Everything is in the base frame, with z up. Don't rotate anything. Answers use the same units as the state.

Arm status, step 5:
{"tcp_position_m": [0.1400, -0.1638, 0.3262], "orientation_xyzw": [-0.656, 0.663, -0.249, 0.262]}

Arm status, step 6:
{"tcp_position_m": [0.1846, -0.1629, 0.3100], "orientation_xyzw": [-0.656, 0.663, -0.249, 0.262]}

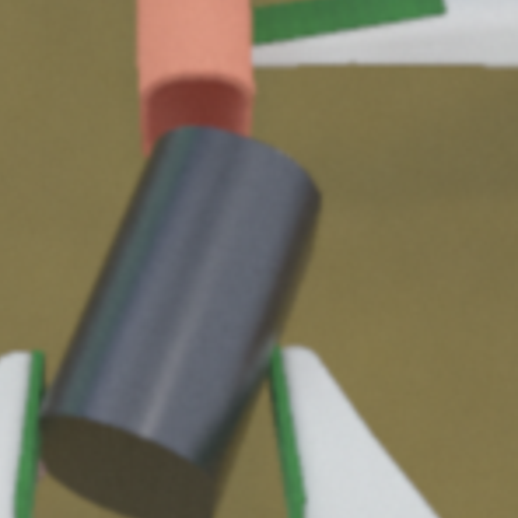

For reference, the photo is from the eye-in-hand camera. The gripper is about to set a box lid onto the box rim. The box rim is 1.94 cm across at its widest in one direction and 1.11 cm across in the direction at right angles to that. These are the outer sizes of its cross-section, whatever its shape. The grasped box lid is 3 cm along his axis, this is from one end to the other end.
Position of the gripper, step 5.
[0.1400, -0.1638, 0.3262]
